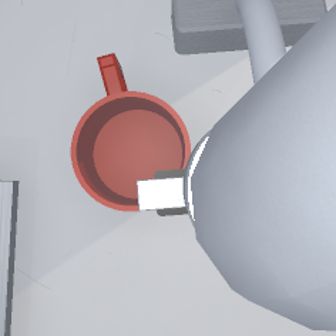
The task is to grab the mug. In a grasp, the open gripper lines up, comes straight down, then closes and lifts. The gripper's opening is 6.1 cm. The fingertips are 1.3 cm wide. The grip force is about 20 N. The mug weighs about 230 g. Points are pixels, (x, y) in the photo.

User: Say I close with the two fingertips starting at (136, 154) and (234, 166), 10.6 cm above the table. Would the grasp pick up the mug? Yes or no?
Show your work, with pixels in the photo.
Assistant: Way in: clear.
Between the pads: nothing. They close 0.4 cm short of it.
Answer: No
